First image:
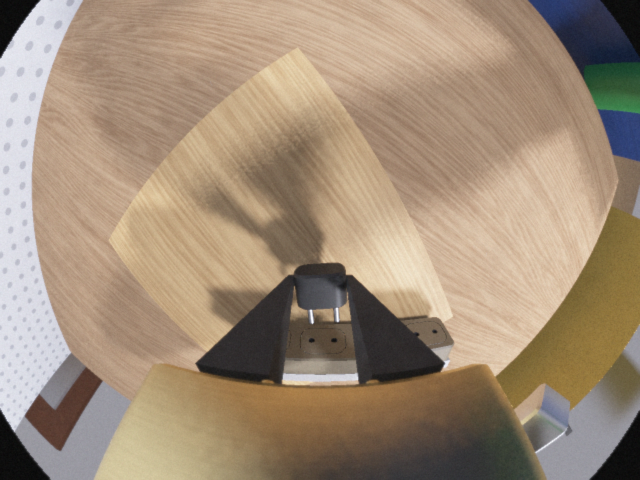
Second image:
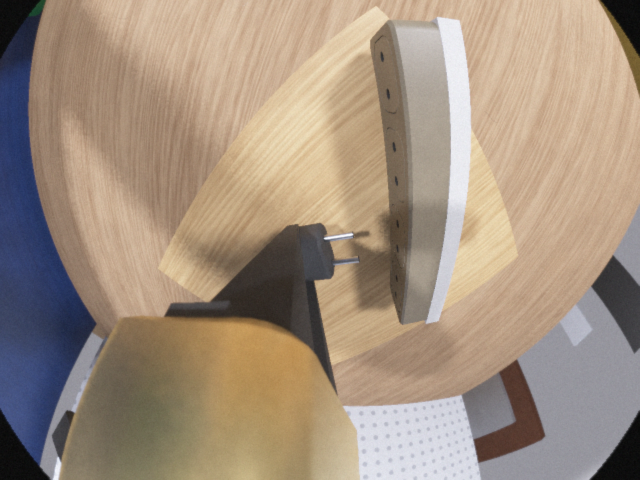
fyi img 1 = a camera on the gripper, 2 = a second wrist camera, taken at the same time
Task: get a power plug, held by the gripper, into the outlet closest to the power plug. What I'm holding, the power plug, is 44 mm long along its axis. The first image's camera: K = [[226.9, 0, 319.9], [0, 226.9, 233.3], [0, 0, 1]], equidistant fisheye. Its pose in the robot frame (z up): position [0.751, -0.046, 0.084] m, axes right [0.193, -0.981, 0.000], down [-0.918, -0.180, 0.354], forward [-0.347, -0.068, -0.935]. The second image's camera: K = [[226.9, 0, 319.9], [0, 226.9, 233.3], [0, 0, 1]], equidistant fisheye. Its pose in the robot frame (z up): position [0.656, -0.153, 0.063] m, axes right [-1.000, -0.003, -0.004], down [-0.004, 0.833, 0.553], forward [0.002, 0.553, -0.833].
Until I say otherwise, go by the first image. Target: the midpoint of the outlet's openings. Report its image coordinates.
(323, 340)
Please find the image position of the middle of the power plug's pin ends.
(324, 321)
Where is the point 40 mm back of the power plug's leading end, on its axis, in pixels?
(319, 273)
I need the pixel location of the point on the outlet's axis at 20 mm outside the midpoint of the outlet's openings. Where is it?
(323, 323)
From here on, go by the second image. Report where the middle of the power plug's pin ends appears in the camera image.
(356, 247)
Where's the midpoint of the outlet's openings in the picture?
(397, 236)
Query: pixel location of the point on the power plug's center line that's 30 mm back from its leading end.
(309, 253)
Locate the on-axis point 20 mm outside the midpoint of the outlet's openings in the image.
(366, 241)
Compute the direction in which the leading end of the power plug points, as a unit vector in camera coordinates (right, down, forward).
[0.95, -0.15, -0.26]
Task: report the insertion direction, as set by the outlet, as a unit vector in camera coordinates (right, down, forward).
[0.98, -0.16, -0.11]
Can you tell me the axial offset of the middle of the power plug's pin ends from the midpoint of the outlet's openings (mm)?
27 mm
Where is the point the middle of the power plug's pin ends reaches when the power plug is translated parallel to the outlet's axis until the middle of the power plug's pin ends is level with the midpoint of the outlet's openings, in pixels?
(399, 239)
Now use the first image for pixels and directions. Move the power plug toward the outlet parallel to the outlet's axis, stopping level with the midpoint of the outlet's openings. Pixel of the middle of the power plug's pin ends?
(323, 344)
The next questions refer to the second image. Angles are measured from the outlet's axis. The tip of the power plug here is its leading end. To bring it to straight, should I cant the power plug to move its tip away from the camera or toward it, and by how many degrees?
Tip away from the camera, 9°
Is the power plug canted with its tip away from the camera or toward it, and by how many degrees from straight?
Tip toward the camera, 9°
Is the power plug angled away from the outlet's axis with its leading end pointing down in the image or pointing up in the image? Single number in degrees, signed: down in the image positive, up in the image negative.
1
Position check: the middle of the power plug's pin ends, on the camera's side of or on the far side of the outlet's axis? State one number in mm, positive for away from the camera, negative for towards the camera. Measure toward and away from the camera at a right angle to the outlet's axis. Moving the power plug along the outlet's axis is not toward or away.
-4
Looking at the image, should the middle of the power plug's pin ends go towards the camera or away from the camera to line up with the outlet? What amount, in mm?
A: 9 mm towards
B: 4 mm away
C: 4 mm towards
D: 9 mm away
B
